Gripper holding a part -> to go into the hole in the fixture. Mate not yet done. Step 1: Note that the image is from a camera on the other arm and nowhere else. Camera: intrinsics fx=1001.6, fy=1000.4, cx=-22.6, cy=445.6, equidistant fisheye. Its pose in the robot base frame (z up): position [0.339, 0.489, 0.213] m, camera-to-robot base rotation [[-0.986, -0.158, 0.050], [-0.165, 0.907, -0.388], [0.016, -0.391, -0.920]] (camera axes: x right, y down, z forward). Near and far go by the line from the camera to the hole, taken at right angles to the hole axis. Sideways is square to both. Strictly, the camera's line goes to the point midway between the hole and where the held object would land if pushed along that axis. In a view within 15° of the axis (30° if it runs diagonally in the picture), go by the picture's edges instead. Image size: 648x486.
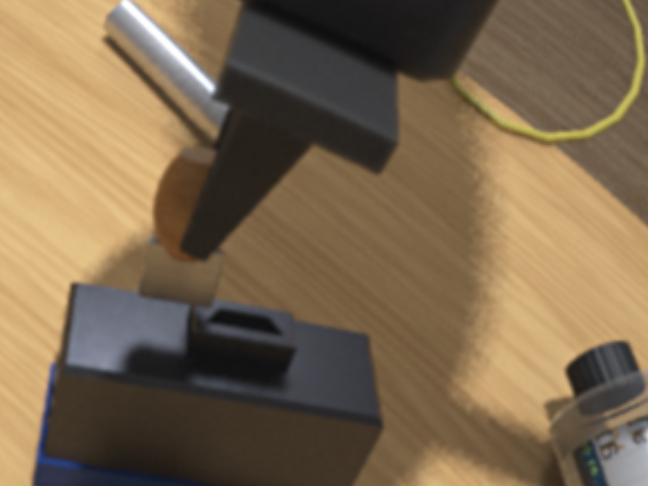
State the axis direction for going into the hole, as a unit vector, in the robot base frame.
[0.00, 0.30, -0.96]
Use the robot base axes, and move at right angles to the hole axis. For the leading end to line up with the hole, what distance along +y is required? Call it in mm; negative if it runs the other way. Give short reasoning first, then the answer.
Move right ≈ 15.3 mm, along [-0.98, 0.19, 0.06]
Move to the far side ≈ 1.8 mm, along [-0.20, -0.94, -0.29]
y: 15.3 × 0.19 + 1.8 × -0.94 = 1.2 mm
Answer: 1.2
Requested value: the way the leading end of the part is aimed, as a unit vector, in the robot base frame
[-0.04, 0.30, -0.95]
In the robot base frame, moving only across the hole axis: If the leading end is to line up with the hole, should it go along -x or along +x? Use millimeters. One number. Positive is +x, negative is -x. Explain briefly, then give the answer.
Move right ≈ 15.3 mm, along [-0.98, 0.19, 0.06]
Move to the far side ≈ 1.8 mm, along [-0.20, -0.94, -0.29]
x: 15.3 × -0.98 + 1.8 × -0.2 = -15.4 mm
Answer: -15.4
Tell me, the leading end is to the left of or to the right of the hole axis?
left
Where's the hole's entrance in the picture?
[244, 320]
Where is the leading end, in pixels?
[175, 295]
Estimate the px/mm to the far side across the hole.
3.0
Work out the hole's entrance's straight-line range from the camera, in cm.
21.1 cm
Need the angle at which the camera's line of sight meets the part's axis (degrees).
51
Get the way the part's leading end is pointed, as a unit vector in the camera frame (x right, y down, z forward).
[-0.02, 0.65, 0.76]
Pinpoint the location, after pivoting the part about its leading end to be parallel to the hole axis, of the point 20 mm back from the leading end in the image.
[195, 218]
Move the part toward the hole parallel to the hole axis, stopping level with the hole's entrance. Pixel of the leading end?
[173, 303]
